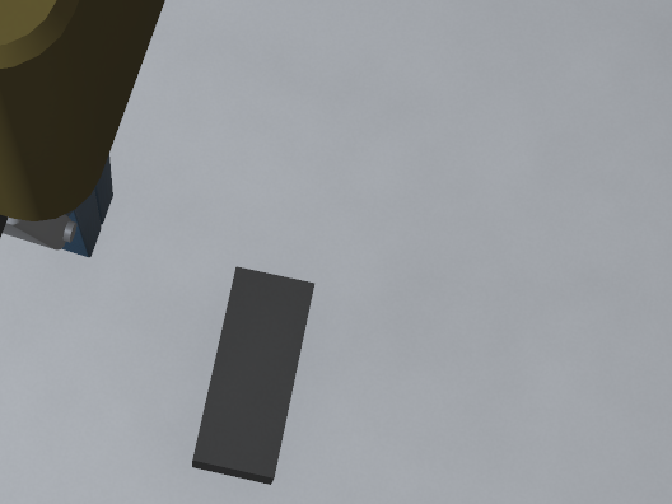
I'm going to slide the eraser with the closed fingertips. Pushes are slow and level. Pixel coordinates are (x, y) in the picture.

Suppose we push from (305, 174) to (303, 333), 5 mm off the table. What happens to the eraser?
It slides, and turns clockwise by about 15° (seen from above).
